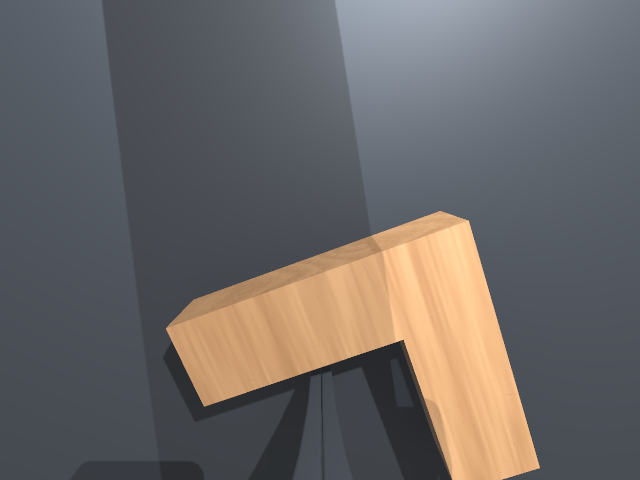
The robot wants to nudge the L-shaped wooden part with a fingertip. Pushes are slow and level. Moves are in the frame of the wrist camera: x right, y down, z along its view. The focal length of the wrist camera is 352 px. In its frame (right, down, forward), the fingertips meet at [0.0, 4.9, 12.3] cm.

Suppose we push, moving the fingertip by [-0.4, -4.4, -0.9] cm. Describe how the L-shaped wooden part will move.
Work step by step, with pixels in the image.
The push goes from [321, 381] to [310, 255].
In the image, it goes mostly up.
The center of mass is at [380, 335]. Projected to the push's height, it's at [377, 327].
The push's line passes left of the center of mass.
Pushing up, left of the center of mass, turns it clockwise.
Answer: It slides, and turns clockwise by about 35° (seen from above).
